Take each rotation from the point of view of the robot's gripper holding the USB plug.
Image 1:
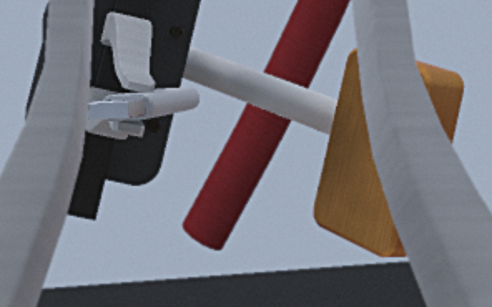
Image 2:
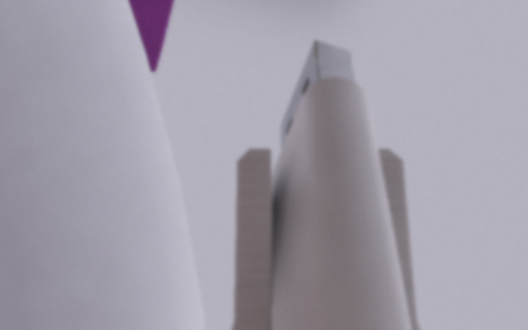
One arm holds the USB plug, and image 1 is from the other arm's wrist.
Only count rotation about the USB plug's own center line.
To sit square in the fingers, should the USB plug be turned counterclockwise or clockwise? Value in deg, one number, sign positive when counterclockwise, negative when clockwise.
+19

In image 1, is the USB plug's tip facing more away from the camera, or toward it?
toward
